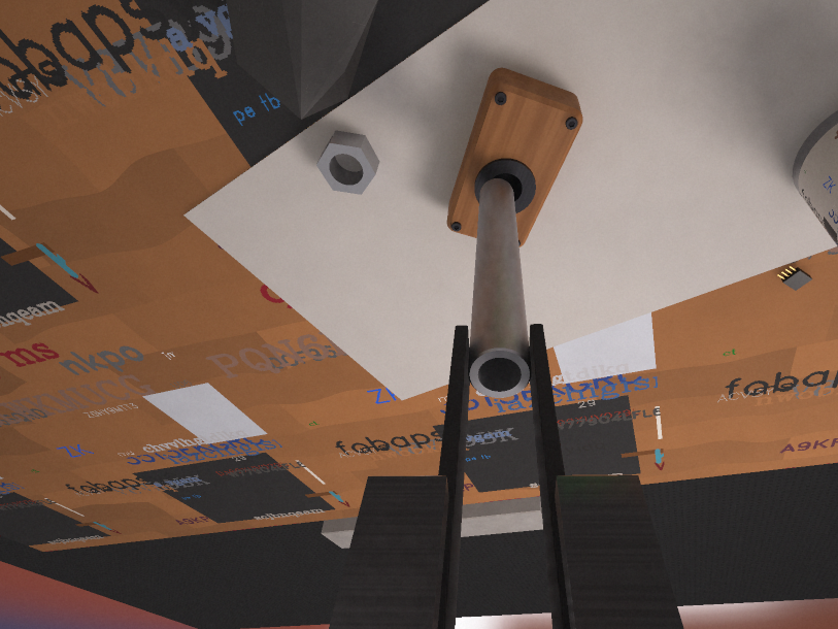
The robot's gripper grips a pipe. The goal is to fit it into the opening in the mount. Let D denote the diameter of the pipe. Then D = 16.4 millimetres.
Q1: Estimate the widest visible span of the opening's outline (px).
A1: 35

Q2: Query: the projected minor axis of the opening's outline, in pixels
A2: 31

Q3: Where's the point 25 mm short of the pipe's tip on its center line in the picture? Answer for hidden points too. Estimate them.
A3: [497, 214]

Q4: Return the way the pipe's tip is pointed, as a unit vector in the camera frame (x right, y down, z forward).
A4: [0.03, -0.59, 0.81]

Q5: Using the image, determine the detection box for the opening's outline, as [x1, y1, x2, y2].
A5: [487, 173, 522, 204]

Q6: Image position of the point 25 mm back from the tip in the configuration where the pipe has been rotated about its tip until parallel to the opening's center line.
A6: [496, 226]

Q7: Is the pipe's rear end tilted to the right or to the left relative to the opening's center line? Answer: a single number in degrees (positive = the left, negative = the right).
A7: -1

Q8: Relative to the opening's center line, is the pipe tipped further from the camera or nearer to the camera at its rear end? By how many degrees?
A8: 13 deg nearer

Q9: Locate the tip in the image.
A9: [496, 195]

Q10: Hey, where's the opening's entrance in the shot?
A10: [505, 189]

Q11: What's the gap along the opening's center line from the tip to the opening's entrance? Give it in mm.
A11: 9.5 mm

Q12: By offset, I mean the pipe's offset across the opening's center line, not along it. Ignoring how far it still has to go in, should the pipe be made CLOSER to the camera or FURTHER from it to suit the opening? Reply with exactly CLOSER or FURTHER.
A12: FURTHER

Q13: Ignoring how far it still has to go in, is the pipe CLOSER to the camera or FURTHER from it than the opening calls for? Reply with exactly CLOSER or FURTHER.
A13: CLOSER
